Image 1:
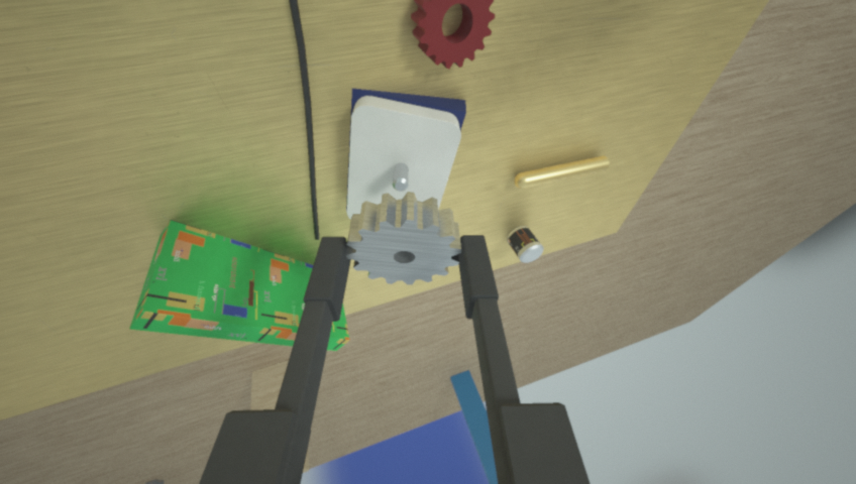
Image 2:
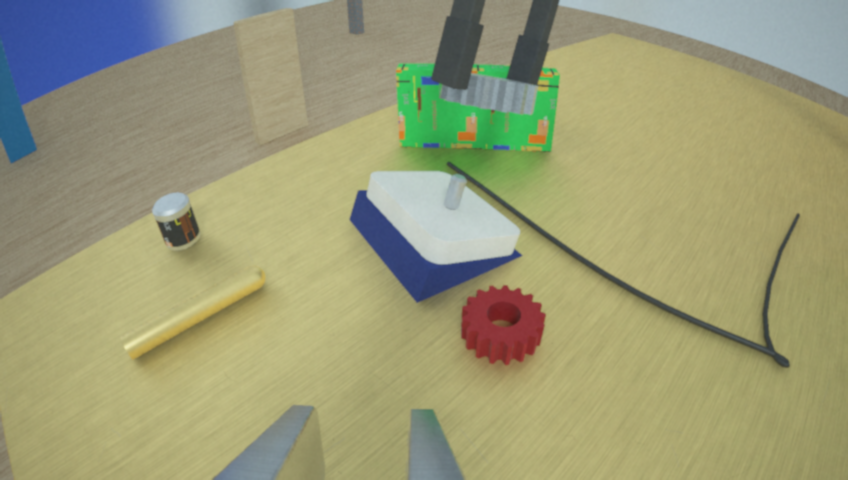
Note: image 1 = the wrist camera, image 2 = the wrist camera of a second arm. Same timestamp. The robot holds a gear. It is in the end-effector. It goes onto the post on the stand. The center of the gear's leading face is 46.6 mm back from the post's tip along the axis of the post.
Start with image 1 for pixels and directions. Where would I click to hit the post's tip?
(400, 186)
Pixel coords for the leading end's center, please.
(404, 230)
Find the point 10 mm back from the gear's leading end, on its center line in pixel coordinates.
(404, 247)
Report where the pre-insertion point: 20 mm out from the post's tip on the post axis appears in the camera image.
(399, 207)
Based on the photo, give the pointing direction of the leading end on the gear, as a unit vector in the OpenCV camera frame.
[-0.02, -0.80, 0.59]
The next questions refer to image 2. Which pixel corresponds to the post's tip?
(459, 176)
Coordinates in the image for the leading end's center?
(486, 104)
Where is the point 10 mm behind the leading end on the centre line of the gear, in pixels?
(489, 86)
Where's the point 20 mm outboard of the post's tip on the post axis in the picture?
(468, 144)
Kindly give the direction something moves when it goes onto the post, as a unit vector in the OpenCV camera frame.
[-0.23, 0.85, 0.47]
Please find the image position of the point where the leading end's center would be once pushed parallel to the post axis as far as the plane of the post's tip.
(463, 182)
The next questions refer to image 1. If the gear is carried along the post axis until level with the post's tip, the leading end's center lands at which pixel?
(406, 176)
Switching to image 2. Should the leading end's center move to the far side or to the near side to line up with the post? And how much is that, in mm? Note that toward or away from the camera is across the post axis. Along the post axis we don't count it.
Far side, 7.1 mm
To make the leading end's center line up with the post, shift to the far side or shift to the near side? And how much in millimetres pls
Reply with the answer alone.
Far side, 7.1 mm
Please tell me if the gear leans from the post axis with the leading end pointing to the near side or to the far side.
Near side
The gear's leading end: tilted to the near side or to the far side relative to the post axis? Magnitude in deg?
Near side, 5°
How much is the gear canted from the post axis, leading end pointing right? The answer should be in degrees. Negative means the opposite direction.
7
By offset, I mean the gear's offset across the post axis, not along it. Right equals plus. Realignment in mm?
-3.1 mm
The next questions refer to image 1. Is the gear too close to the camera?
Yes.
